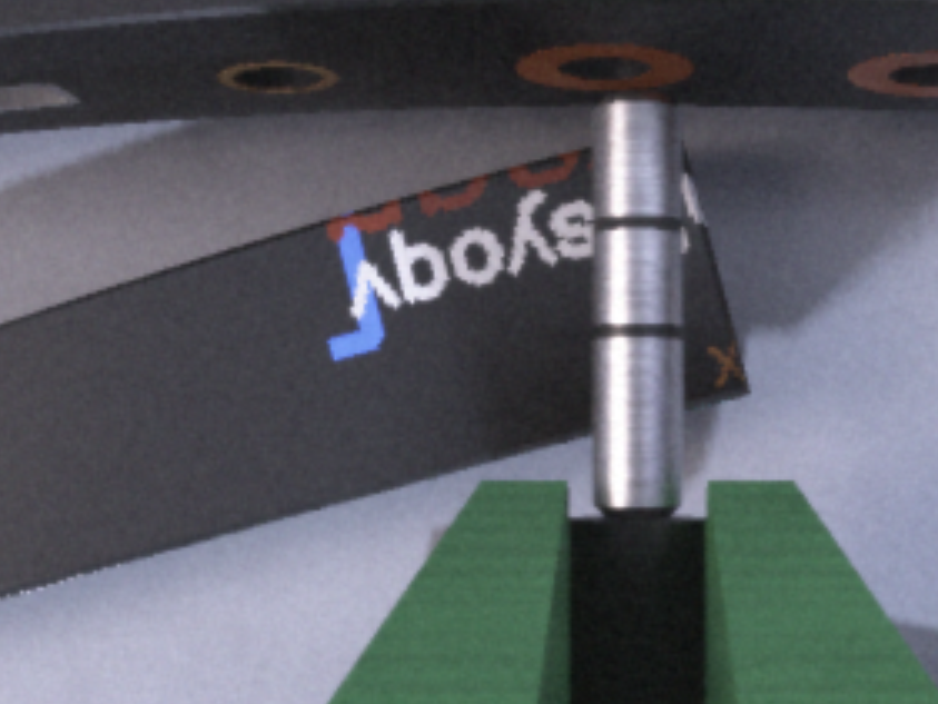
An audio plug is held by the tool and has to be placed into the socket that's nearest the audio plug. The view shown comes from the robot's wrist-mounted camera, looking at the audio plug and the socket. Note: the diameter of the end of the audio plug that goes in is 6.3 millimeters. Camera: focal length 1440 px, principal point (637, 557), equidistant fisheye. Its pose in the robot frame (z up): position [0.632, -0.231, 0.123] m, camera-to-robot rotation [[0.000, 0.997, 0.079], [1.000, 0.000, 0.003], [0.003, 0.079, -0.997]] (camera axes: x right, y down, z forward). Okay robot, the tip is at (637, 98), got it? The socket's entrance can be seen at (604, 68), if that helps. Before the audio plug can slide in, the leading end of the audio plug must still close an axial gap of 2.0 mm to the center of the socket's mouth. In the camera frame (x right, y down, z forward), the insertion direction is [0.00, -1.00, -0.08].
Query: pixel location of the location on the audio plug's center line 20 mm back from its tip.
(637, 376)

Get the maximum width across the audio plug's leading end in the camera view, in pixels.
62 px

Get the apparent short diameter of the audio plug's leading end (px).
15 px

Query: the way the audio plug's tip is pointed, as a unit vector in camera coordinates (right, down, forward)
[0.00, -1.00, -0.08]

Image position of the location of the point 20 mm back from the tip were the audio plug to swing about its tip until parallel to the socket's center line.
(637, 376)

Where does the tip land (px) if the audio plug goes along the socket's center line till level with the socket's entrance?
(637, 71)

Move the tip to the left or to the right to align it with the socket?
left

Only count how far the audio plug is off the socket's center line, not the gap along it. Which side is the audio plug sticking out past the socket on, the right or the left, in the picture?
right

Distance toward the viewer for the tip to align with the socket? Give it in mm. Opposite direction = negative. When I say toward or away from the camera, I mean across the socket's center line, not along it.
0.8

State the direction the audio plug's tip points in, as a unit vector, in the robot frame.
[-1.00, 0.00, 0.00]

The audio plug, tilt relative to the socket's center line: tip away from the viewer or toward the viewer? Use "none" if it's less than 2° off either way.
none

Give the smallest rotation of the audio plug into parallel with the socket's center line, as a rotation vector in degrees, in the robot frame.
[0, 0, 0]

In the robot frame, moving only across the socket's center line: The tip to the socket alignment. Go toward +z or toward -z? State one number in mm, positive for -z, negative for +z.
-0.9

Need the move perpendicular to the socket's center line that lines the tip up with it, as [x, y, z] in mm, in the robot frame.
[0.0, -2.3, 0.9]
